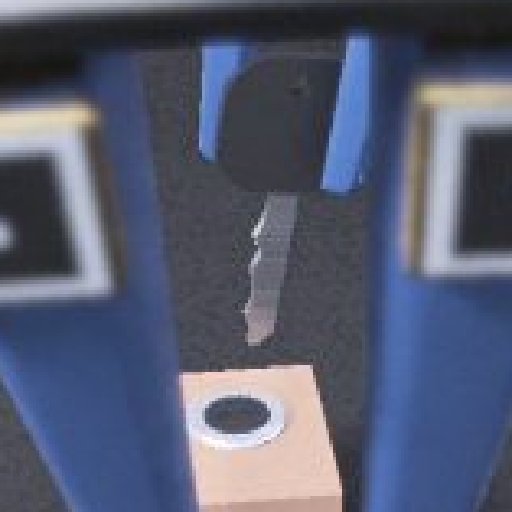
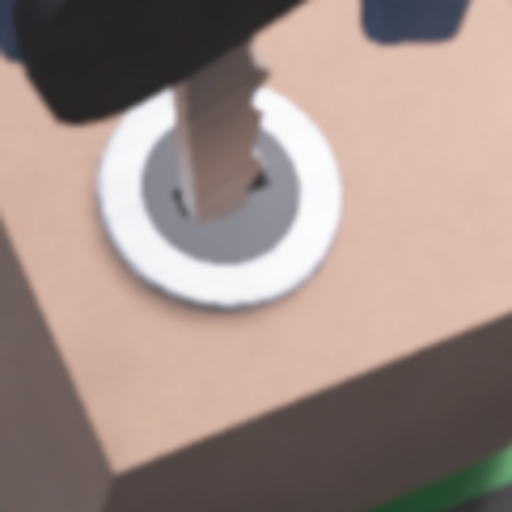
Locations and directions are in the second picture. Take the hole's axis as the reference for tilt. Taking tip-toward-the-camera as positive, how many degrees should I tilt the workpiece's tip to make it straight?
6 degrees
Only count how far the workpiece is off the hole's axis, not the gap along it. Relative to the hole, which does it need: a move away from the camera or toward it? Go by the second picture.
away
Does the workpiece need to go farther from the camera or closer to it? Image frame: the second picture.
Farther from the camera, by 6 mm.
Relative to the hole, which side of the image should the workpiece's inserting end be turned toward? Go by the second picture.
Left
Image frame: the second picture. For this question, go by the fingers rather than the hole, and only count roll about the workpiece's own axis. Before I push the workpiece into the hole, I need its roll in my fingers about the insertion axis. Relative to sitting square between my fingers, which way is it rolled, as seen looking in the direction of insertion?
Counterclockwise
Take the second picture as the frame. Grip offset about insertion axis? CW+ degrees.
-31°
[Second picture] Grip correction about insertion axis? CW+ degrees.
+31°
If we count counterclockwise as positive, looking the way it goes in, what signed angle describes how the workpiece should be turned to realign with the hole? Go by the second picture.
-9°
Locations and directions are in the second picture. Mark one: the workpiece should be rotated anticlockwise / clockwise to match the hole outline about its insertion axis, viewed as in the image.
clockwise
